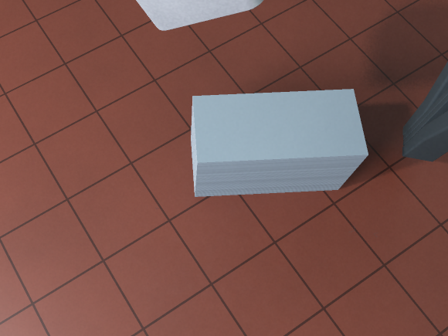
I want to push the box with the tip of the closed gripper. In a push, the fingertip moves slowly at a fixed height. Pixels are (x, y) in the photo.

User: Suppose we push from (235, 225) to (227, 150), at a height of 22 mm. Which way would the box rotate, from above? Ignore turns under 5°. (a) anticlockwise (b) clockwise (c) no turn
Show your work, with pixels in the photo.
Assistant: In the photo, it goes mostly up.
The center of mass is at (269, 145). Projected to the push's height, it's at (271, 141).
The push's line passes left of the center of mass.
Pushing up, left of the center of mass, turns it clockwise.
Answer: b
